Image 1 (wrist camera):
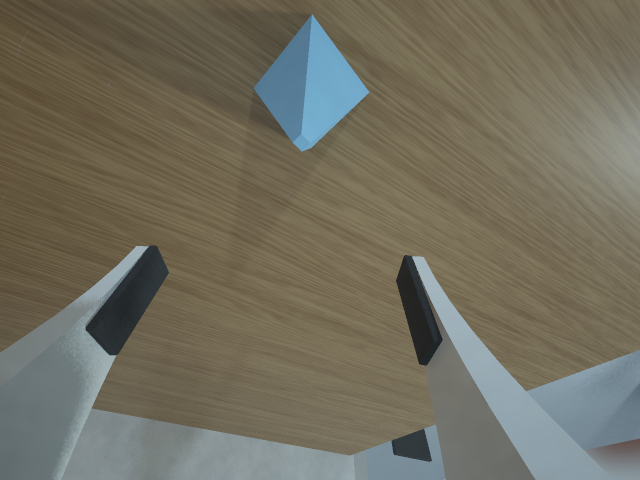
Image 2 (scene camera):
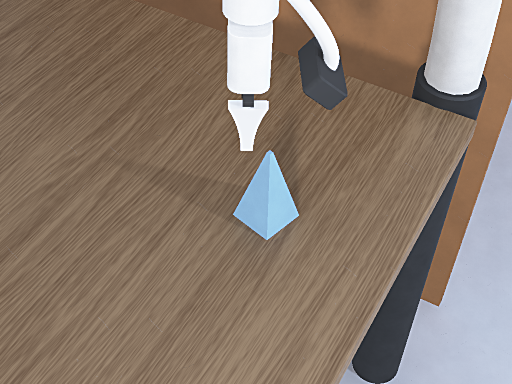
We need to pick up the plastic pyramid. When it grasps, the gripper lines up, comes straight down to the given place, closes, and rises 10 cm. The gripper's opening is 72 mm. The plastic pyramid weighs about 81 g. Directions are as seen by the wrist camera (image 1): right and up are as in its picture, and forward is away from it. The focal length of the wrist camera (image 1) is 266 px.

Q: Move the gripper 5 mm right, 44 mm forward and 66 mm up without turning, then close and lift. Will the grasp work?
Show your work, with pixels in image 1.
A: Open fingertips: (229, 112) and (381, 119)
Their height above the table: 54 mm
Way in: clear.
The fingers overlap it by 40 mm from their tips.
Width at the pads: 33 mm
Once gripped, the pads press on it about 20° from head-on.
Weight: about 81 g
Center of mass: (309, 99), 1 mm horizontally from the middle of where it's gripped
The pads can hold that.
Answer: Yes

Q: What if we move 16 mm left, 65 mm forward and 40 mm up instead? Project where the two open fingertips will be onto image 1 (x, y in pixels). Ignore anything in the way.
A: (204, 177) and (335, 183)

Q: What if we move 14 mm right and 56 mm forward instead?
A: (254, 251) and (393, 256)
